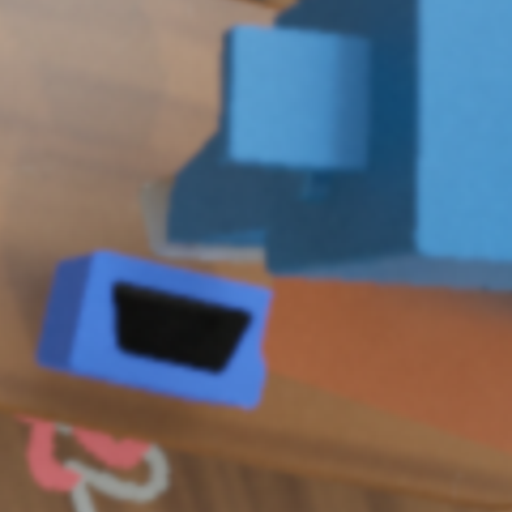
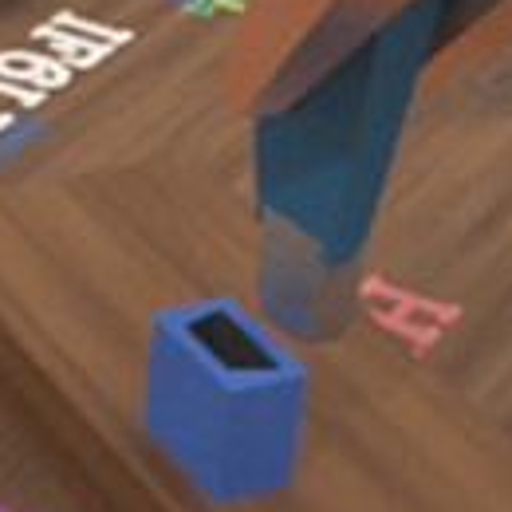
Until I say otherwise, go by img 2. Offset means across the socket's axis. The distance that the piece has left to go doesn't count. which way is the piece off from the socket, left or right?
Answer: right
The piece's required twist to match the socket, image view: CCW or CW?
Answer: CW
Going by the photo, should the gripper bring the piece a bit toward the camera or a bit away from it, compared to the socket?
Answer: A bit toward the camera, 5.6 mm.
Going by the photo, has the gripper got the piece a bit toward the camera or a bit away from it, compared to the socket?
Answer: A bit away from the camera, 5.6 mm.
